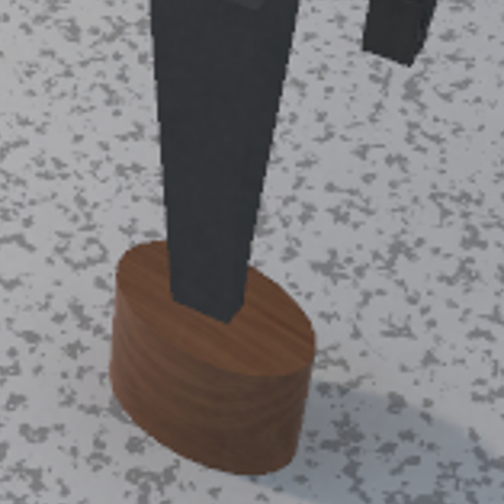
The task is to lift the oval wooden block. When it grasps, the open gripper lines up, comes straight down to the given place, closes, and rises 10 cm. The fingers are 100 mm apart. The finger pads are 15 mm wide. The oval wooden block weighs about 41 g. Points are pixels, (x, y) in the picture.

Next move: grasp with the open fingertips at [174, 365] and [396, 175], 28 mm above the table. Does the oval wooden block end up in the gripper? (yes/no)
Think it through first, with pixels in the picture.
Way in: a finger hits the oval wooden block at [155, 321].
Answer: no
